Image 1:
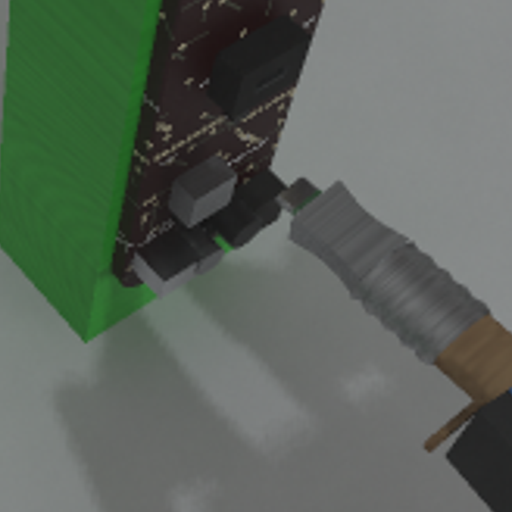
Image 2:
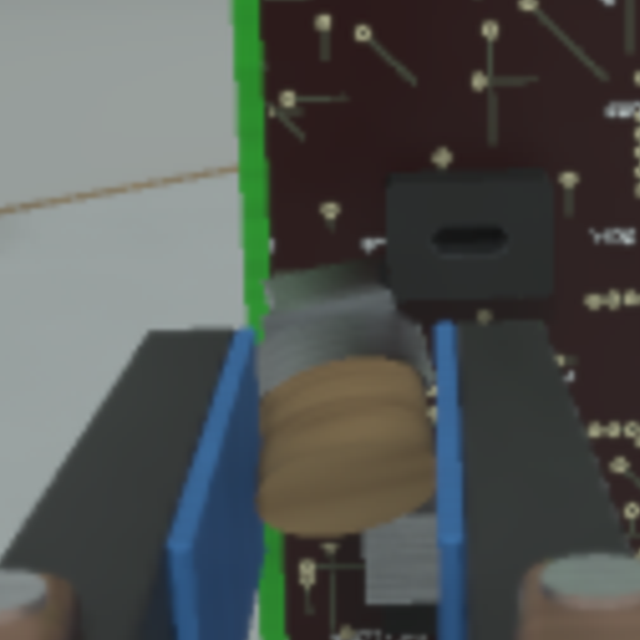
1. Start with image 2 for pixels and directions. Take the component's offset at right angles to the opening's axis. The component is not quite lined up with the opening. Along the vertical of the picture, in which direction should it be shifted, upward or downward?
Upward

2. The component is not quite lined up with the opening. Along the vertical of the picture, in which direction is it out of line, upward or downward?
Downward

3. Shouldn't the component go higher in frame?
Yes

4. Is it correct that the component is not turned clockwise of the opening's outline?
Yes

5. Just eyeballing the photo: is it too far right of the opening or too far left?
It's too far left.

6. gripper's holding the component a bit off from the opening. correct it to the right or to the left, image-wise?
to the right

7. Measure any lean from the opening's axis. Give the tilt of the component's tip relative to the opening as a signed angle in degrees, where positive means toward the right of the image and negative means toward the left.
-2°

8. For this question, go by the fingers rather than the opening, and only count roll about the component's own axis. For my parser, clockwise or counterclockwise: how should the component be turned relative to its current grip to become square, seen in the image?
clockwise
